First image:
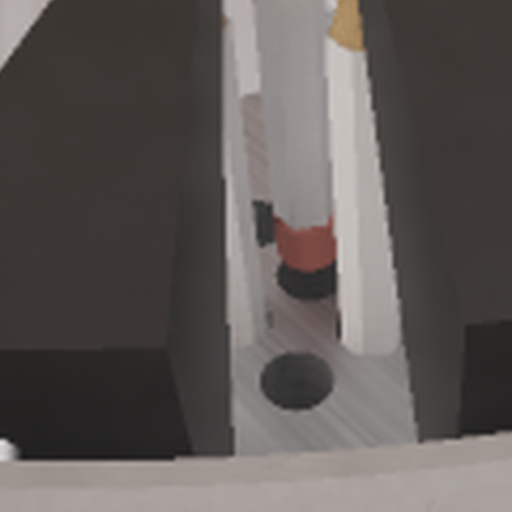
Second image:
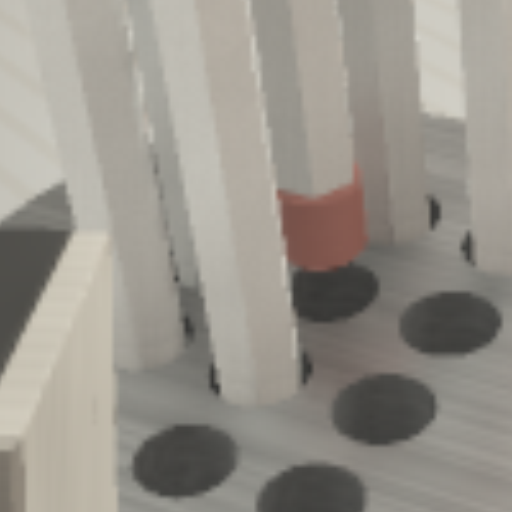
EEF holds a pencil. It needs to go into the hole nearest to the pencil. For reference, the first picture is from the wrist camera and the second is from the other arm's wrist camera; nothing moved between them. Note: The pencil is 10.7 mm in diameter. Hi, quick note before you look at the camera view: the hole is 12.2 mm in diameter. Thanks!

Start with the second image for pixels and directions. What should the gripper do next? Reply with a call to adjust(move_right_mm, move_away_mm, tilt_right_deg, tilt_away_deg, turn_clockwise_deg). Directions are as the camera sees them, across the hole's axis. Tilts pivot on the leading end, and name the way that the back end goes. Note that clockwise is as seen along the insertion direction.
adjust(0.0, 0.0, 0, 0, 0)
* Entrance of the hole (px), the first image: (310, 274)
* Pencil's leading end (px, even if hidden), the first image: (308, 251)
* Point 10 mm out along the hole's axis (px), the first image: (307, 237)
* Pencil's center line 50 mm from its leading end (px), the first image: (291, 25)
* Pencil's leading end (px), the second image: (323, 248)
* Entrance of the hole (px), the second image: (329, 290)
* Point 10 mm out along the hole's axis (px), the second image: (320, 224)
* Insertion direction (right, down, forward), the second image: [0.12, 0.72, 0.69]
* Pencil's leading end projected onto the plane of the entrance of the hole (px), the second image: (329, 290)
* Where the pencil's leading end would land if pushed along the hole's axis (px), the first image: (310, 274)
